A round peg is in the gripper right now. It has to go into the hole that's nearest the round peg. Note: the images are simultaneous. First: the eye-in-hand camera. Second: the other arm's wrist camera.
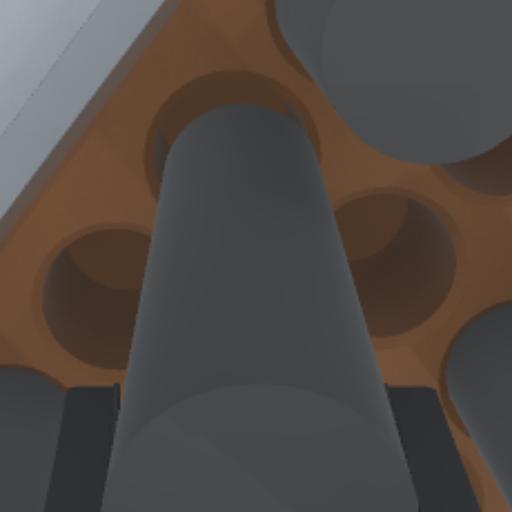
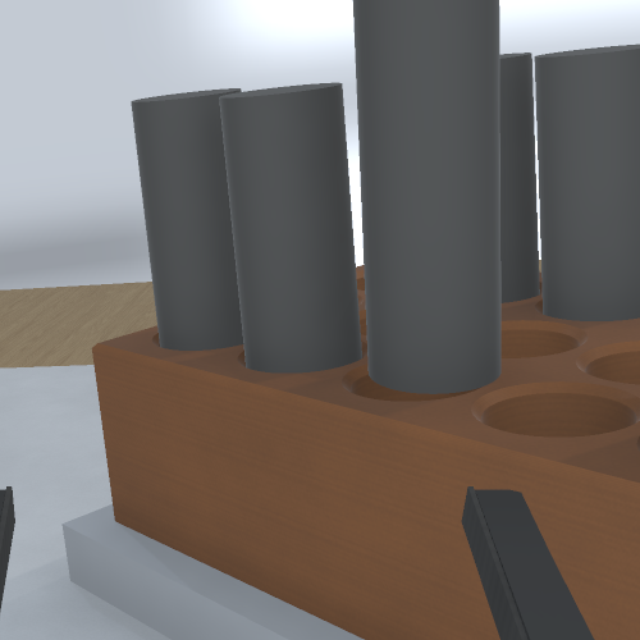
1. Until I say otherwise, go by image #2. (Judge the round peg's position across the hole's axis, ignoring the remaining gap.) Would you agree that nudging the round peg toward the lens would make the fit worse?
No
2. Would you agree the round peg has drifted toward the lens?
No
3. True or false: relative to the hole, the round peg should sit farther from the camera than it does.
False
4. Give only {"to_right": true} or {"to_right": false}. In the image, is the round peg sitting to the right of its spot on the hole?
{"to_right": true}
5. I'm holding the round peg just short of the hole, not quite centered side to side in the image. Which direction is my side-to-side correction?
Leftward.
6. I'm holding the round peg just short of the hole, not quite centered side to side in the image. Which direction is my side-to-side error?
Rightward.
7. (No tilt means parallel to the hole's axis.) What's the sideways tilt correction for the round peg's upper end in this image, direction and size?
Left, 2°
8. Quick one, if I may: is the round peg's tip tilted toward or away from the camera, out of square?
Away
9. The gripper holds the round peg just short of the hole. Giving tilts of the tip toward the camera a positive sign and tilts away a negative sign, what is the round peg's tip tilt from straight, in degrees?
-3°
